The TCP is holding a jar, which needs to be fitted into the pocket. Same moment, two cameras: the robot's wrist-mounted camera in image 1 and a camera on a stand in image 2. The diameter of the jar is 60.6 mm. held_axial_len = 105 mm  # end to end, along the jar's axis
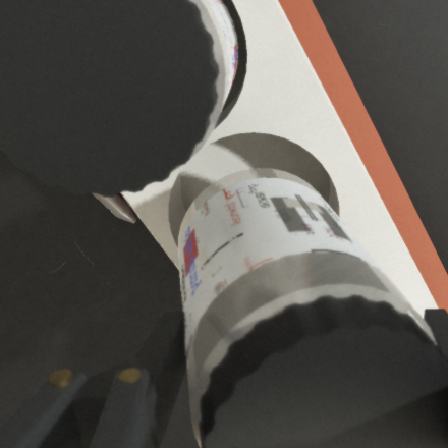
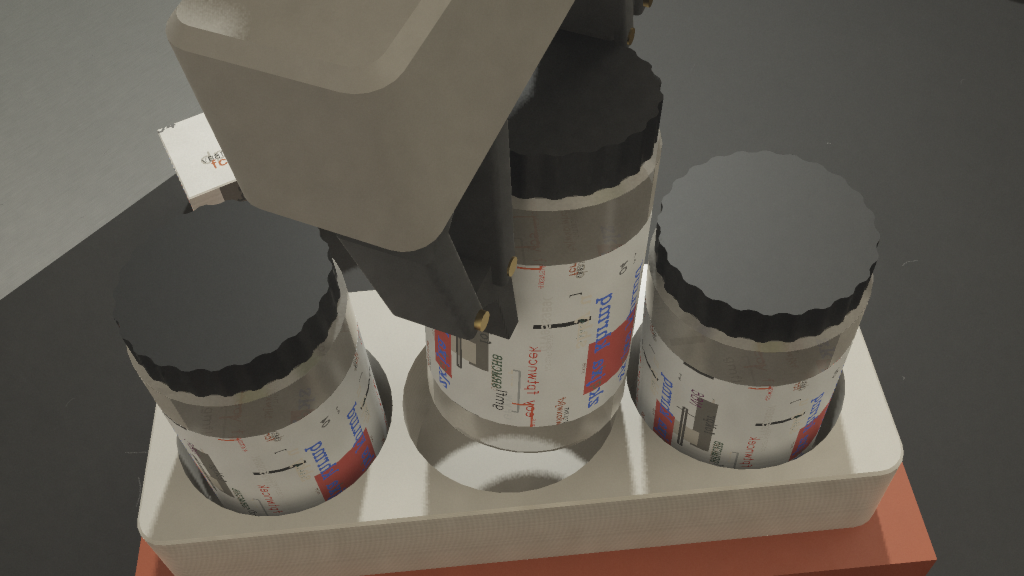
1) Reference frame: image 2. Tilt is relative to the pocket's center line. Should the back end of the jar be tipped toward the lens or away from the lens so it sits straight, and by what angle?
Toward the lens, 9°

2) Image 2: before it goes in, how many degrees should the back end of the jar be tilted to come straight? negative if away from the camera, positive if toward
+9°

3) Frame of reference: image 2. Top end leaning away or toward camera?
away

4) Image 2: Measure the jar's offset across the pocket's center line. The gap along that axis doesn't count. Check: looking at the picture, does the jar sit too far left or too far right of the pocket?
Too far right

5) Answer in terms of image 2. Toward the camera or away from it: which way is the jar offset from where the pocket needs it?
Toward

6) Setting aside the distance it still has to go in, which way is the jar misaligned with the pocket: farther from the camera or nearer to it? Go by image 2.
Nearer

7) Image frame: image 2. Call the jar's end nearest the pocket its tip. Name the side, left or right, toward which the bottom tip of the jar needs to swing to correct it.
right

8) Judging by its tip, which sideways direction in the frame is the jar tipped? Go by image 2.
Left

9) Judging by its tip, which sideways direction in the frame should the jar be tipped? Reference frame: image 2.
Right
